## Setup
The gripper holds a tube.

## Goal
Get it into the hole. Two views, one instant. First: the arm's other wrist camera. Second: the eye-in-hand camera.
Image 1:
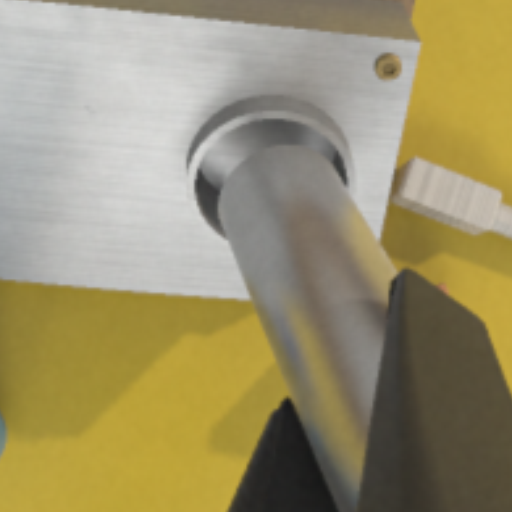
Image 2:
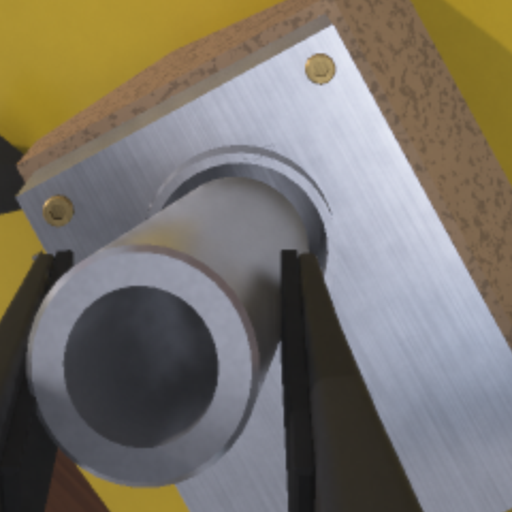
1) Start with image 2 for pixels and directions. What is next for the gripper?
Swing the tube's tail end 6 degrees right and 8 degrees to the far side, pivoting on its tip. Then slide it straight in.

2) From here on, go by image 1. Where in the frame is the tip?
[280, 201]

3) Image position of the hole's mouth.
[271, 187]

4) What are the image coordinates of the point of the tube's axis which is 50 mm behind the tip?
[363, 367]

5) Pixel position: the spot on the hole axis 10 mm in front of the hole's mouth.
[275, 215]

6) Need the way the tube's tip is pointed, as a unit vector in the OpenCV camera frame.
[-0.35, -0.40, 0.85]

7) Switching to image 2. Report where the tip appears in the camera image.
[235, 250]

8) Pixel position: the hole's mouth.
[239, 250]

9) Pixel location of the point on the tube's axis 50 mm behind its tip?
[189, 307]

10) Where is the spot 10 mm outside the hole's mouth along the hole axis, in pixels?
[239, 268]

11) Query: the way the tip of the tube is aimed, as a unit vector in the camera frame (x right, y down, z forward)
[0.12, 0.10, 0.99]

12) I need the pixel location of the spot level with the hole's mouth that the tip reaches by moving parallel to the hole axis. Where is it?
[236, 243]

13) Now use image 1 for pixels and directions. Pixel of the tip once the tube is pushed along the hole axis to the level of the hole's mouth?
[278, 188]
